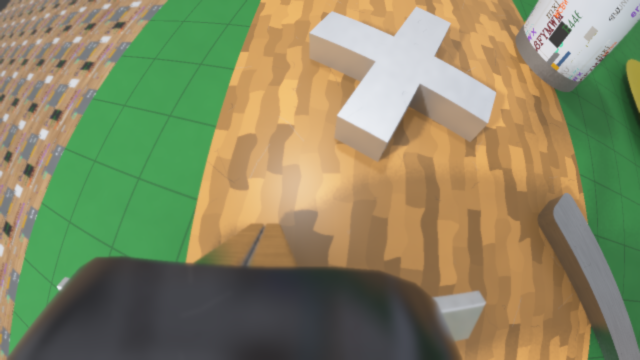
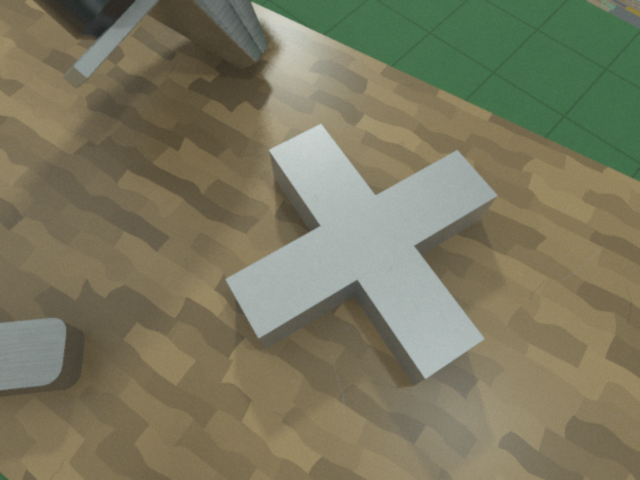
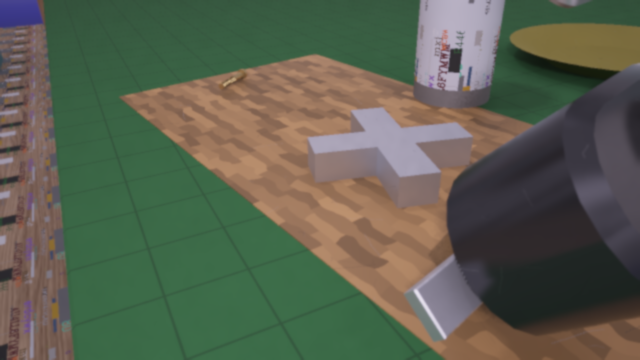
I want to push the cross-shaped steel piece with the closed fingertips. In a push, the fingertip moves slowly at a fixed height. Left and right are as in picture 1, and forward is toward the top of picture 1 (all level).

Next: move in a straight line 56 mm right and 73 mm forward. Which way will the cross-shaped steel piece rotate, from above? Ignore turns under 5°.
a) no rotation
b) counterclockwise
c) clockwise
a
